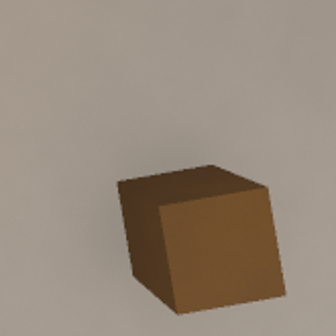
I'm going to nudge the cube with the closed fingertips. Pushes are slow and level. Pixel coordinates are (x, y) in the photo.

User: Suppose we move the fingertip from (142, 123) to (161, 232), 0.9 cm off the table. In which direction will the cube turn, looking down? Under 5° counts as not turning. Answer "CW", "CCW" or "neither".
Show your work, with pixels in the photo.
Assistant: In the photo, it goes mostly down.
The center of mass is at (195, 234). Projected to the push's height, it's at (183, 227).
The push's line passes left of the center of mass.
Pushing down, left of the center of mass, turns it counterclockwise.
Answer: CCW
